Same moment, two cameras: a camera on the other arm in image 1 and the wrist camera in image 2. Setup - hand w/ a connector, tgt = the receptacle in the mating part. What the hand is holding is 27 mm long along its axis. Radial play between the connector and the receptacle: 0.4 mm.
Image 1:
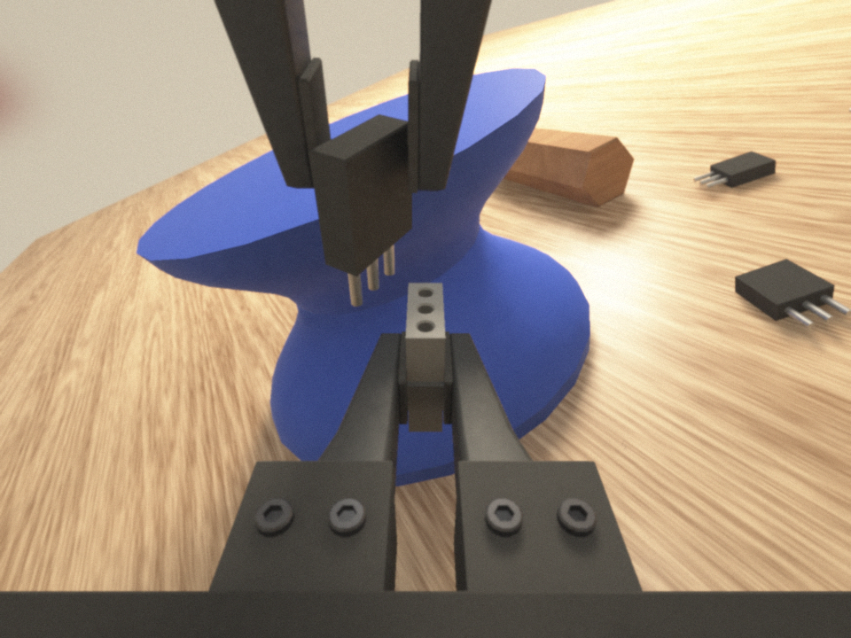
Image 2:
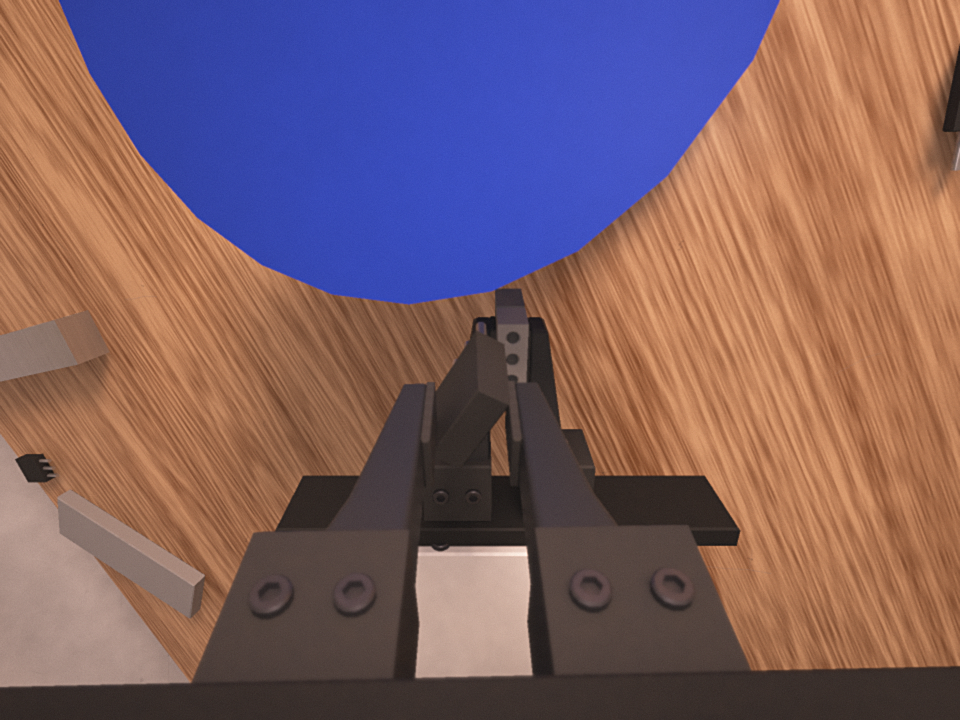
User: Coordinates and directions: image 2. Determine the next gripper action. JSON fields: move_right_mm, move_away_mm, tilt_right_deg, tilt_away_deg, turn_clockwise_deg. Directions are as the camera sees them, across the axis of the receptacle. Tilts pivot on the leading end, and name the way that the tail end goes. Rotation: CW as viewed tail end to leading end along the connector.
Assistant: {"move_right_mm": 9.0, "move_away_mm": 4.8, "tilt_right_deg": -1, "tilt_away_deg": -6, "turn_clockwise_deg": -30}
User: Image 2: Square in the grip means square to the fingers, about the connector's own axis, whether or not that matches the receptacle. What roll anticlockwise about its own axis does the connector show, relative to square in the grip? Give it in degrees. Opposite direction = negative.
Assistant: -30
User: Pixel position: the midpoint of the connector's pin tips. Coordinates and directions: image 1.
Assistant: (373, 286)
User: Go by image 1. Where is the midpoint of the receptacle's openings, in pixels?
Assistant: (425, 308)
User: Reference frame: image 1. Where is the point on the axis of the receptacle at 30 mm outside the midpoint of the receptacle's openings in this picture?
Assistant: (425, 128)
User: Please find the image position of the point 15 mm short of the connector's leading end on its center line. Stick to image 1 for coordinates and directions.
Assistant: (368, 212)
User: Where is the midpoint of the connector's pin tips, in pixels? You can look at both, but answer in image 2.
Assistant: (468, 344)
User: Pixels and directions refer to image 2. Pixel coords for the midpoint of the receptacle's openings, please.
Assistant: (512, 360)
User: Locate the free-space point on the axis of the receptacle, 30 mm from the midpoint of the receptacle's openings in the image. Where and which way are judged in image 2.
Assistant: (522, 442)
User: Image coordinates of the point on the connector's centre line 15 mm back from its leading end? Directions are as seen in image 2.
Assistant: (468, 387)
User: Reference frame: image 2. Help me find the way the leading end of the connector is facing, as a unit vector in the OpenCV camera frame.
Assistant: [-0.02, -0.54, 0.84]
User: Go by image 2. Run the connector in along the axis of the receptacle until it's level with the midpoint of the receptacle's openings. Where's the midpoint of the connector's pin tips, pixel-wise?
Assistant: (468, 341)
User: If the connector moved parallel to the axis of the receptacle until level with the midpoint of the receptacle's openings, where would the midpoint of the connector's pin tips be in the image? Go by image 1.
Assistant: (374, 294)
